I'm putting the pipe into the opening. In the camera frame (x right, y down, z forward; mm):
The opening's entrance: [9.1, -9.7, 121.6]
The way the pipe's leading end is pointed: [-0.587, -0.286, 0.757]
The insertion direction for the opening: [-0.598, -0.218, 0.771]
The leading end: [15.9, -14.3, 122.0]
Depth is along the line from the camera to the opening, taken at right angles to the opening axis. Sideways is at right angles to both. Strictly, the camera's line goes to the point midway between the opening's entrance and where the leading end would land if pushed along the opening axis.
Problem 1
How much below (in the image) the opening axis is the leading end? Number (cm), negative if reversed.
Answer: -0.58
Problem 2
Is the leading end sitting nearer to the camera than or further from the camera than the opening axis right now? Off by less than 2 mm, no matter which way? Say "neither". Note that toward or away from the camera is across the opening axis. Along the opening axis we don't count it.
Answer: further
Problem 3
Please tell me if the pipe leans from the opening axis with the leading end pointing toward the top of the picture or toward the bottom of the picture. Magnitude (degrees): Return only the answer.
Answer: up, 4°
